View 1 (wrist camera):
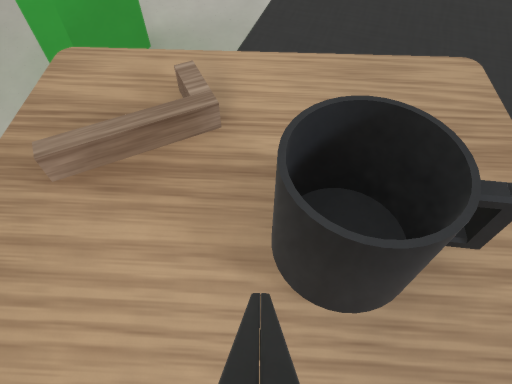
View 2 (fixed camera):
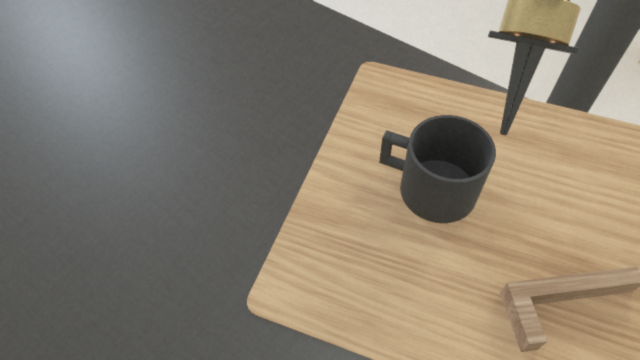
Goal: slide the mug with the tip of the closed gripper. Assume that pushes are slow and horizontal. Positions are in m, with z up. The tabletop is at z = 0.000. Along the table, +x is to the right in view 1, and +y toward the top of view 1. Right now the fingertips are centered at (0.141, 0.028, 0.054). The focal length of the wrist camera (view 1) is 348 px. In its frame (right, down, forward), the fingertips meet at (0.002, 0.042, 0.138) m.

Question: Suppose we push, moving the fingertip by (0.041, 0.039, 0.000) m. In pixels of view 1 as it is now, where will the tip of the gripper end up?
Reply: (348, 214)

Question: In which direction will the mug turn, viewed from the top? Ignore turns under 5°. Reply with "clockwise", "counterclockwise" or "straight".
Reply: straight

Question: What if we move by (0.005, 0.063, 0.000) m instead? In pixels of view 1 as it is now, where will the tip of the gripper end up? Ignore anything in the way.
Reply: (269, 174)

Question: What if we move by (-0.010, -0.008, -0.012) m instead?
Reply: (236, 326)
